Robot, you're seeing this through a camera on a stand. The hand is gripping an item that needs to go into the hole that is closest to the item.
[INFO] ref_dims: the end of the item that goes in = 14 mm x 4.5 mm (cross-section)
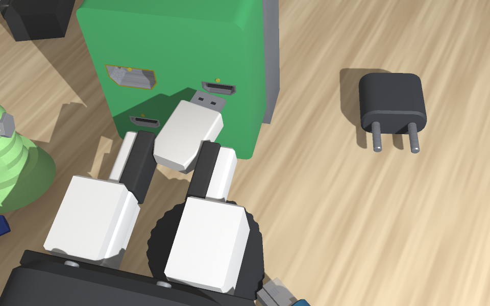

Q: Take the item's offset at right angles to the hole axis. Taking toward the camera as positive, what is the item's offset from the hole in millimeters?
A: 1.6 mm
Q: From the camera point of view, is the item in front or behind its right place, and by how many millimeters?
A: In front, 1.6 mm
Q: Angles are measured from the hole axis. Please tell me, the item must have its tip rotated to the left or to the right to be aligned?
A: To the left.
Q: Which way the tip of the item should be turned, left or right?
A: It should be turned to the left.
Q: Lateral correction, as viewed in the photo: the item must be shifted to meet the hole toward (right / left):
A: Right
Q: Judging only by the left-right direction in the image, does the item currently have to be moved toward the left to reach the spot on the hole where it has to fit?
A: No
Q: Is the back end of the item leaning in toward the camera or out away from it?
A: away
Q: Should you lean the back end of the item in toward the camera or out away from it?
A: toward
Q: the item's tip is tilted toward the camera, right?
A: yes
